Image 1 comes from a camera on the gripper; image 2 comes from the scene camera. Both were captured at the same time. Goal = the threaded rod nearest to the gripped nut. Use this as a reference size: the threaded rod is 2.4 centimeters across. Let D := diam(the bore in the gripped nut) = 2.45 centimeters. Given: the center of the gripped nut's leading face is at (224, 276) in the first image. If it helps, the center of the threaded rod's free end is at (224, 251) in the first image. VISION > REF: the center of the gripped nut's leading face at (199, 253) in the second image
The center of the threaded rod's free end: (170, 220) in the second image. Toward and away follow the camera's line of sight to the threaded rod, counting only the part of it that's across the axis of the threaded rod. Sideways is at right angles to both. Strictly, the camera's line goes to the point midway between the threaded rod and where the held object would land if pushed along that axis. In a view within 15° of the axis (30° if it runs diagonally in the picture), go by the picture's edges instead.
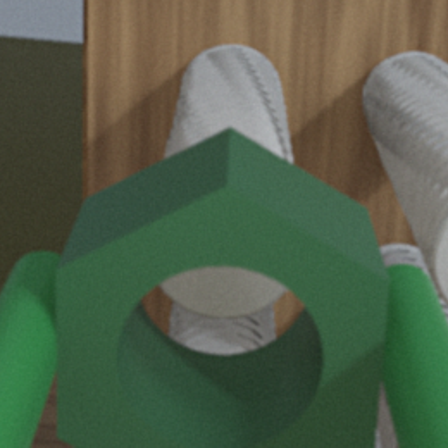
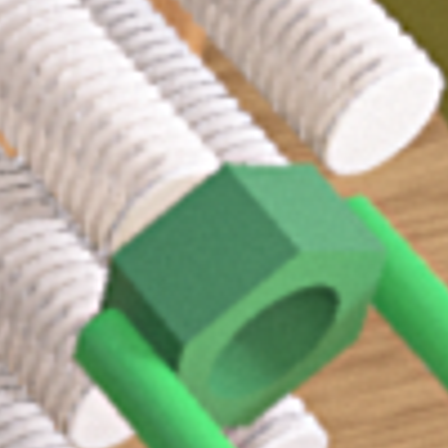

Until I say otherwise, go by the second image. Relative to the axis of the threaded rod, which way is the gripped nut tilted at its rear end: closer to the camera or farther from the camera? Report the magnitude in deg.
0°
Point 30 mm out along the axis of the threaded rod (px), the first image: (219, 370)
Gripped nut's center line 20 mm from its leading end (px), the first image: (220, 359)
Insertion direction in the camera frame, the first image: [-0.02, -0.23, 0.97]
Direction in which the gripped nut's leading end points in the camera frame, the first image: [-0.01, -0.24, 0.97]
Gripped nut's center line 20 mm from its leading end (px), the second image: (272, 340)
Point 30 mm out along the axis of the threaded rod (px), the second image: (281, 350)
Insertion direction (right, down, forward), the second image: [-0.49, -0.73, 0.46]
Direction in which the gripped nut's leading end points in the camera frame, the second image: [-0.49, -0.74, 0.46]
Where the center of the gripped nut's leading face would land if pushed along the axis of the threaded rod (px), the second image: (171, 220)
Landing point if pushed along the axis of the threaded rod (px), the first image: (225, 250)
